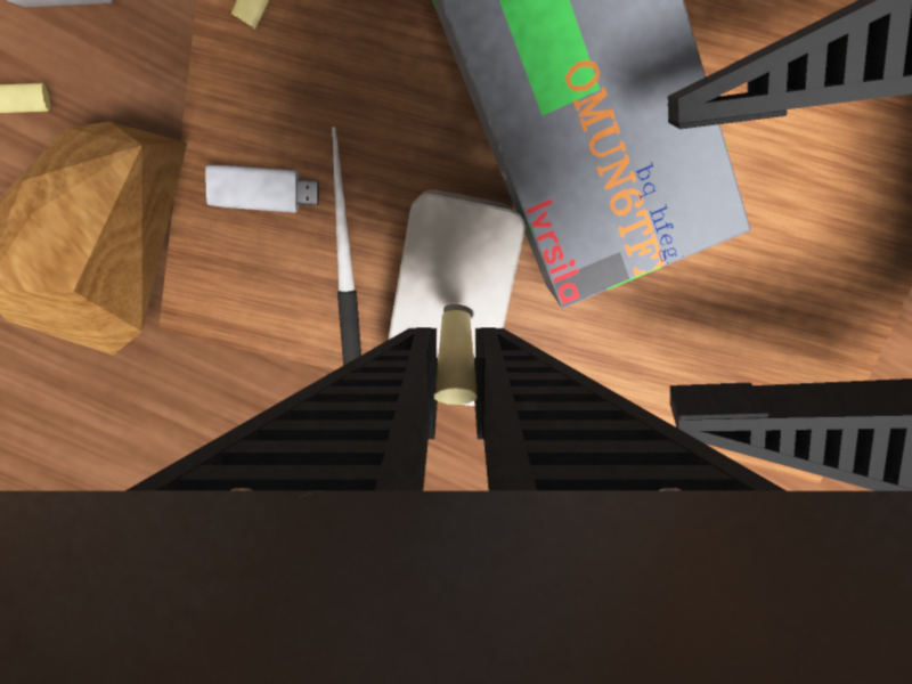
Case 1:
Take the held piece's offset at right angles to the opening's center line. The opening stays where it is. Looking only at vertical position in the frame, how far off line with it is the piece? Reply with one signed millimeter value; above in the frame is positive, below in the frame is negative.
+1.1 mm
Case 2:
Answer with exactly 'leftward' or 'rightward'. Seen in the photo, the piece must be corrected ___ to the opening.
rightward
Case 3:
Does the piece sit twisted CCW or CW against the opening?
It sits twisted 11° CCW.
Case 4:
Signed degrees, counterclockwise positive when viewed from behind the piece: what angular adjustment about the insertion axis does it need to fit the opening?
-11
